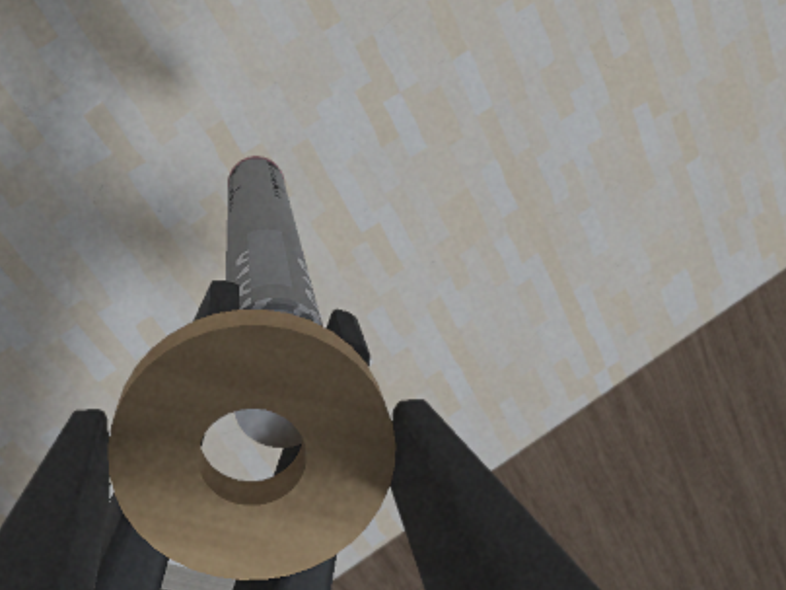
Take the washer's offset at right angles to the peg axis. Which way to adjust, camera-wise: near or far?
Near.

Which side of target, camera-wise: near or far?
Far.

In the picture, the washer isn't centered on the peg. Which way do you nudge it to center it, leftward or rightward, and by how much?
Rightward, 4.4 mm
